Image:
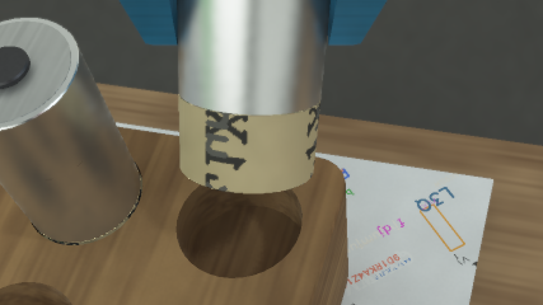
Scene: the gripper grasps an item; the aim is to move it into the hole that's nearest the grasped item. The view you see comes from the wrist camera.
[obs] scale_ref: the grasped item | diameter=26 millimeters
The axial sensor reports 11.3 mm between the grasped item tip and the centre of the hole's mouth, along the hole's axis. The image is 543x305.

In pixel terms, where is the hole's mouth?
(238, 221)
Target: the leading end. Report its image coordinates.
(246, 168)
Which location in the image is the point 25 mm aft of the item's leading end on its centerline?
(252, 31)
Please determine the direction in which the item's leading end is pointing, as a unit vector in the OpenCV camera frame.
[-0.04, 0.83, 0.56]
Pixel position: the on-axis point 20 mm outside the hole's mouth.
(220, 161)
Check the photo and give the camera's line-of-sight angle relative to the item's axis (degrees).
69°
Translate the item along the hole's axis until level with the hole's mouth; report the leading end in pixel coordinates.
(255, 201)
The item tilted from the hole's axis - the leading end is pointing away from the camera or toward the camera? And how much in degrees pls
Toward, 29°
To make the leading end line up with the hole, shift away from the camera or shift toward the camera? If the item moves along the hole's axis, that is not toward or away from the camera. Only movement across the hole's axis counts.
Toward
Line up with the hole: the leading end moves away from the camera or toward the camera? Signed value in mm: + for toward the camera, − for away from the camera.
3.8
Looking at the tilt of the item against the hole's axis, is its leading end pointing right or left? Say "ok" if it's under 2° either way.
Left
